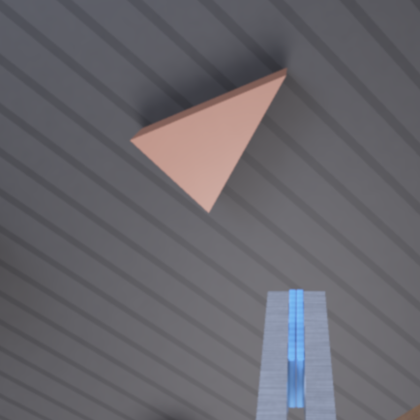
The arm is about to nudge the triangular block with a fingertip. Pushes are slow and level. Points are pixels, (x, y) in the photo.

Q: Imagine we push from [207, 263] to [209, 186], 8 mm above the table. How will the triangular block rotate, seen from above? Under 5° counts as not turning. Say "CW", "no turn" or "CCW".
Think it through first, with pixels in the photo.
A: In the photo, it goes mostly up.
The center of mass is at [209, 140].
The push's line passes through the center of mass.
Pushing up, through the center of mass, slides it with almost no turn.
Answer: no turn
